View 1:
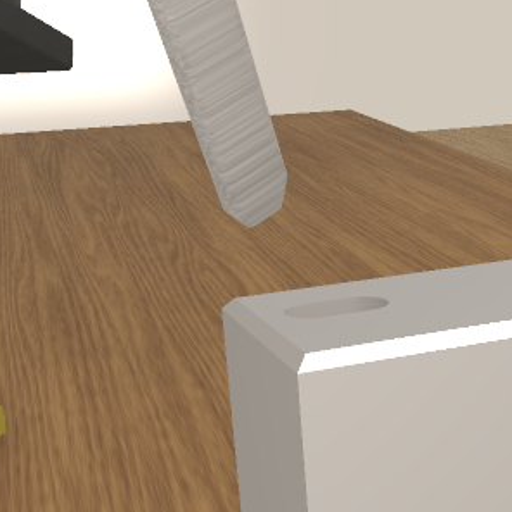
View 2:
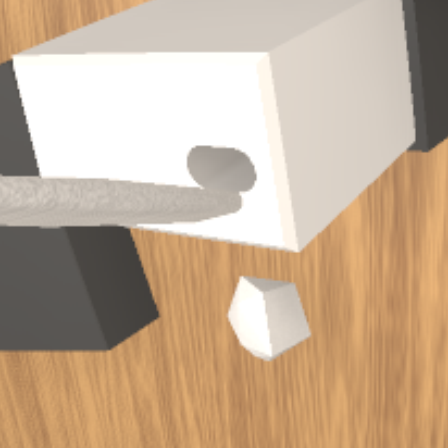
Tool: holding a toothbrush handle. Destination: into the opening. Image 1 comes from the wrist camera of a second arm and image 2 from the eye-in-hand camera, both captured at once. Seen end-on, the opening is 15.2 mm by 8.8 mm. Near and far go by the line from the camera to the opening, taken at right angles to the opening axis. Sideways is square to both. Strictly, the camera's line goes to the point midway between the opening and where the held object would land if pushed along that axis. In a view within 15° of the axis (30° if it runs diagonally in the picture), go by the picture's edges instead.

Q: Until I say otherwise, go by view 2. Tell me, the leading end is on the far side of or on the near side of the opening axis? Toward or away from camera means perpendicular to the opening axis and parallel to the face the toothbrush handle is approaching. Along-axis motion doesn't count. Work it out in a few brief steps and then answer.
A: View 2: leading end at (220, 207), opening at (220, 169)
View 1: leading end at (262, 214), opening at (336, 307)
Let g be the gap along the axis, d the offset away from view 2's camera, and s the offset downward in view 2
s ≈ 5.2 mm
In view 2 it looks 3.5 mm out along the axis: 0.67 g + 0.74 d - 0.02 s = 3.5
In view 1 it looks 13.0 mm out along the axis: 0.97 g + 0.19 d + 0.14 s = 13.0
Solving: g = 14.2 mm, d = -8.0 mm
Final answer: Near side

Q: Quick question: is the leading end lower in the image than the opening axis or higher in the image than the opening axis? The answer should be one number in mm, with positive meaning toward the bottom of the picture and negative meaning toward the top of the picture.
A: 5.2

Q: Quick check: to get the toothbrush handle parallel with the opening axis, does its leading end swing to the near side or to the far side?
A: Near side

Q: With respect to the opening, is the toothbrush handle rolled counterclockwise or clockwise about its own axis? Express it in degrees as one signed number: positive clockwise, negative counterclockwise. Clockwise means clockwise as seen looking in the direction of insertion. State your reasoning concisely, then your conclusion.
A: Across its leading end, its midline runs from (218, 200) to (221, 213)
Matched to the opening, that would run from (220, 200) to (220, 213)
So it's rolled about 15° counterclockwise
Final answer: -15

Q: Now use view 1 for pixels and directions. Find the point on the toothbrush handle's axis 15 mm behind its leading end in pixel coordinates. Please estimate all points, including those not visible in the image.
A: (232, 122)

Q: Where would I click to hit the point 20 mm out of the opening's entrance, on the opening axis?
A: (327, 164)

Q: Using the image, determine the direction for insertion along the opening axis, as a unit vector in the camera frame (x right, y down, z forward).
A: [0.06, 0.97, 0.25]

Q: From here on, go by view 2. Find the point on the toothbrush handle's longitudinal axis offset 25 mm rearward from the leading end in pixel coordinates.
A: (166, 205)

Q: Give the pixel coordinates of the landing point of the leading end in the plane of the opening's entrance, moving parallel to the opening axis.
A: (265, 172)

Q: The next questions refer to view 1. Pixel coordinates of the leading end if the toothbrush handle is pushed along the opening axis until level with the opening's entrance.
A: (271, 316)

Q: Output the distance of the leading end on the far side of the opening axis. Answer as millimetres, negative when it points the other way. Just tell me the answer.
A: -2.9

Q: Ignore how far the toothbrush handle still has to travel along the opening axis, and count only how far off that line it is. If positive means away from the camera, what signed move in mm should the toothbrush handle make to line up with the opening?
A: +2.9 mm
